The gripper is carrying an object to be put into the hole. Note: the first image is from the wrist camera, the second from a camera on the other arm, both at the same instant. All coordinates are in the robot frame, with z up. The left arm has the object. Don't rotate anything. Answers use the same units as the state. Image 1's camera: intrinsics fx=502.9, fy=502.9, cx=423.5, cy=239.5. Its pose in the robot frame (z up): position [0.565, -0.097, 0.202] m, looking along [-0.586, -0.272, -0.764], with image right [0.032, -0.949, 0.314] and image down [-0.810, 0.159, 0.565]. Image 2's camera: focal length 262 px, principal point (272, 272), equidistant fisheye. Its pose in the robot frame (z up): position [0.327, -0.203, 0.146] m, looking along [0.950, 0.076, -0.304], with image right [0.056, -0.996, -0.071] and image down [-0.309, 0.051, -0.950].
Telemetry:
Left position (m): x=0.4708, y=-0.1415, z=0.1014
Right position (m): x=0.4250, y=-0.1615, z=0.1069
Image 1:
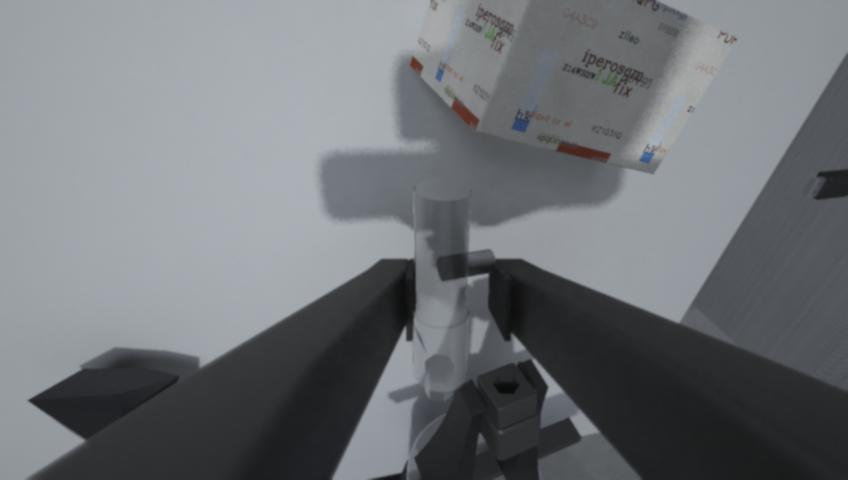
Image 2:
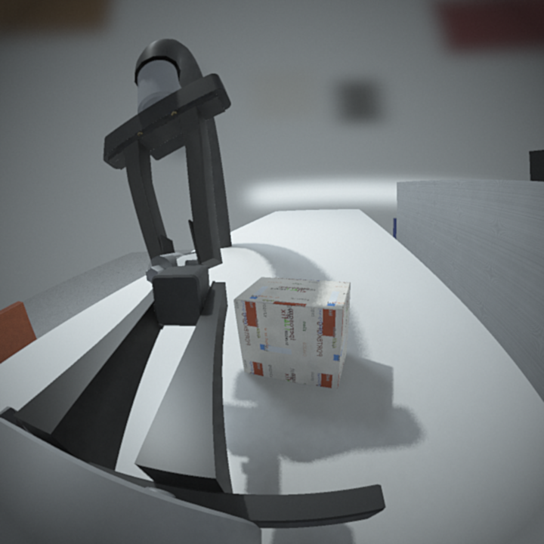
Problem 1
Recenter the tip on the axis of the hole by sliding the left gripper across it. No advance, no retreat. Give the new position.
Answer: x=0.4731, y=-0.1654, z=0.0985
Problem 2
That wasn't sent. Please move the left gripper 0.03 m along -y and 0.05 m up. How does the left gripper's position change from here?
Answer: x=0.0000, y=-0.0300, z=0.0500
